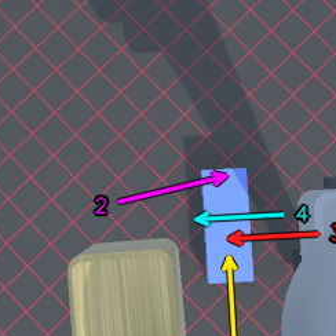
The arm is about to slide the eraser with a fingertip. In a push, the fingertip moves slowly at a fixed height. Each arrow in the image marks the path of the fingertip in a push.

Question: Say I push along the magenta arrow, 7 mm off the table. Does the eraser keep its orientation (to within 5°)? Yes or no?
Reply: No

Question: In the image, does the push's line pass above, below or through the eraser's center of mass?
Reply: Above it

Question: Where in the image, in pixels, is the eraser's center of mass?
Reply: [226, 224]
